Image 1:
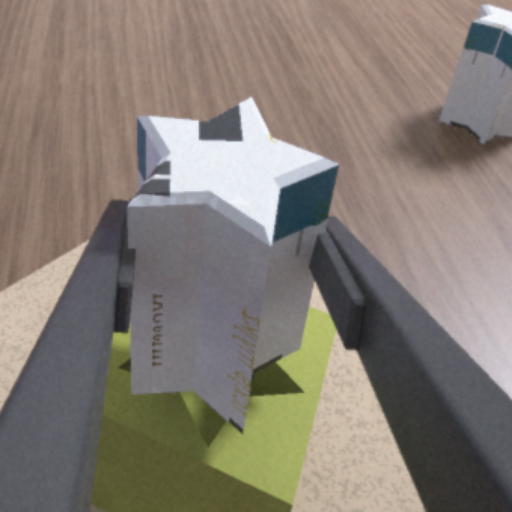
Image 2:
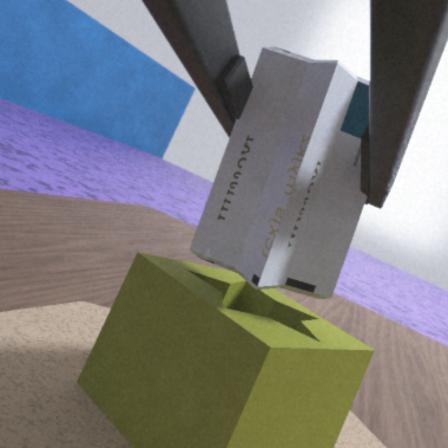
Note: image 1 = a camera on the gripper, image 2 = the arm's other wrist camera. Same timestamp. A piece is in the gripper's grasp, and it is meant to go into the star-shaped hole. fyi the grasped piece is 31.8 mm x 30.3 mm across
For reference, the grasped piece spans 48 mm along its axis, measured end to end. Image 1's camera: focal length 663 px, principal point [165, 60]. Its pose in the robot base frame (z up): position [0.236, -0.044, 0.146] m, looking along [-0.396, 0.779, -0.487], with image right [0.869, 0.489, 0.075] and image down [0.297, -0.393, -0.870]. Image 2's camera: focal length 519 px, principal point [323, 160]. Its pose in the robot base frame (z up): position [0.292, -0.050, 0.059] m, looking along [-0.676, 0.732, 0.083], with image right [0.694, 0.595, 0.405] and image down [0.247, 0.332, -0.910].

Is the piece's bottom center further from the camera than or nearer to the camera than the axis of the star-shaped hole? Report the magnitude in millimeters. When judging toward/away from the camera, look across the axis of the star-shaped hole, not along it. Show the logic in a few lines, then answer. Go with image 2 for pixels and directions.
Image 2: bottom at [260, 274], star-shaped hole at [259, 302]
Image 1: bottom at [208, 349], star-shaped hole at [211, 353]
Let g be the gap along the axis, d the offset away from image 2's camera, and s the offset to the right in image 2
s ≈ -2.5 mm
In image 2 it looks 5.6 mm out along the axis: 0.98 g + 0.21 d = 5.6
In image 1 it looks 0.6 mm out along the axis: 0.61 g + 0.71 d + 0.34 s = 0.6
Solving: g = 6.5 mm, d = -3.5 mm
Answer: nearer, 3.5 mm
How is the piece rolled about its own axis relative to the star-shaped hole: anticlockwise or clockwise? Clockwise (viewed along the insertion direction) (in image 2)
anticlockwise
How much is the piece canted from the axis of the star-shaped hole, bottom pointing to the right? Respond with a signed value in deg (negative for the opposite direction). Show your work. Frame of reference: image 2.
Bottom at [260, 274]
30 mm back along its center line: [306, 146]
If it were straight, that would be at [315, 150]
The difference has a component of 10.1 px to the left
At about 4.45 px/mm, that's 10.1 / 4.45 = 2.3 mm
Its tail end leans asin(2.3 / 30) = 4° that way, so its bottom points to the right
Answer: 4
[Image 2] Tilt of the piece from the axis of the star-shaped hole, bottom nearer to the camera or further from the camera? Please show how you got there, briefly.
If it were straight, the piece would be seen about 81° from end-on
It's seen about 78° from end-on
Its tail end leans 81 - 78 = 3° nearer to the camera, so its bottom points further from the camera
Answer: further
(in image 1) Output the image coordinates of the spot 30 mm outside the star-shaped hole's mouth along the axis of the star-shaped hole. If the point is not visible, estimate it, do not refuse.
[230, 240]
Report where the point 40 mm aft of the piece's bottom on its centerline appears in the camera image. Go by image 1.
[222, 192]
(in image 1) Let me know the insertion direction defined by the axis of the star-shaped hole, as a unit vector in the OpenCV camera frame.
[-0.08, 0.87, 0.49]
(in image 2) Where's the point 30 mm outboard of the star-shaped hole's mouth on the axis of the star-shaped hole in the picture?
[313, 181]
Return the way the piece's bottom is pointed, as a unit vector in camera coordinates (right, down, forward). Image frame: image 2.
[-0.34, 0.94, -0.03]
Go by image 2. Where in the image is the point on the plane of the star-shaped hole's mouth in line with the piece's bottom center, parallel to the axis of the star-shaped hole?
[248, 301]
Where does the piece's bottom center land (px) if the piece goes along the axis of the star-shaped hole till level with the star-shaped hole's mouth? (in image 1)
[205, 371]
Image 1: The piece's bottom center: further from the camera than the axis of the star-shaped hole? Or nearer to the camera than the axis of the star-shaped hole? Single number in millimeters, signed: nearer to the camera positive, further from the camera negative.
4.2
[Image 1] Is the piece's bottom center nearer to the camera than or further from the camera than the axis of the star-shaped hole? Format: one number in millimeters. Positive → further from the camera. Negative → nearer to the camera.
-4.2
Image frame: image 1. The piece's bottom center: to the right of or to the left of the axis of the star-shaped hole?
left
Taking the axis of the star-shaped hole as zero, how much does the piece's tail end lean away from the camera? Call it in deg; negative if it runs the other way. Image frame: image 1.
-5
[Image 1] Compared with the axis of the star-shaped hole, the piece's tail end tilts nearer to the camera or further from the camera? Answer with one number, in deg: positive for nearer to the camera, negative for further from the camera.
5
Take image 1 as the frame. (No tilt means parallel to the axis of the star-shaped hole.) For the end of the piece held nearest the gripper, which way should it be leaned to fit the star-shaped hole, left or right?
right
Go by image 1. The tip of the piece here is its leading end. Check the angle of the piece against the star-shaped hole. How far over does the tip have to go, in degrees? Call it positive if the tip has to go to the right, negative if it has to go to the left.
-3°
